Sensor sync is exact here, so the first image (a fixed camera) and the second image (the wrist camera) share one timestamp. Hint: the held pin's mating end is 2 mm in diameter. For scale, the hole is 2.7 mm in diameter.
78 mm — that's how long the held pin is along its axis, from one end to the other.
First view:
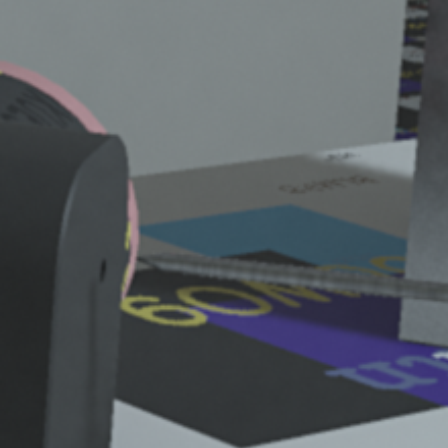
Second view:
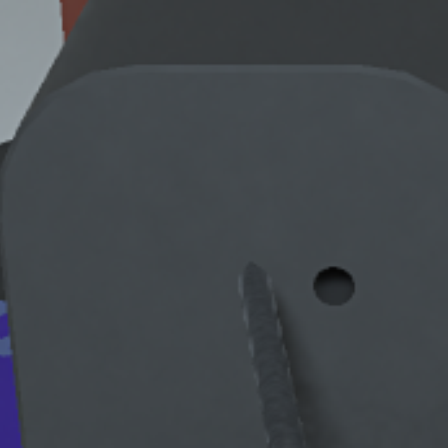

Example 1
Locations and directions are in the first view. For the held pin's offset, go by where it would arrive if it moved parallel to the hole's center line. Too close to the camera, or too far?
Too close.
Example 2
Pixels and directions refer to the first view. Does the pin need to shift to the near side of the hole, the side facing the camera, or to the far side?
far
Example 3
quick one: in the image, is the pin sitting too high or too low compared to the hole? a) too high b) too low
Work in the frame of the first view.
a
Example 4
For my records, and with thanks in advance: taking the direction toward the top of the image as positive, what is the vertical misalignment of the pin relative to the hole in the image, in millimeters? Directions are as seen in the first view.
+2 mm
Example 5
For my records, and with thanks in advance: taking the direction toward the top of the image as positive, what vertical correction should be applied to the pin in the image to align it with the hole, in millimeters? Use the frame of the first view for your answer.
-2 mm
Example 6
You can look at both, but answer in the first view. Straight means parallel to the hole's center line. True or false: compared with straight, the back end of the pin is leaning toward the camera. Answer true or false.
false
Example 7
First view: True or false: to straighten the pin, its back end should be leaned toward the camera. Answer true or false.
true
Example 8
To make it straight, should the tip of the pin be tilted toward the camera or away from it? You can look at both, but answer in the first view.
The tip should be tilted 9° away from the camera.
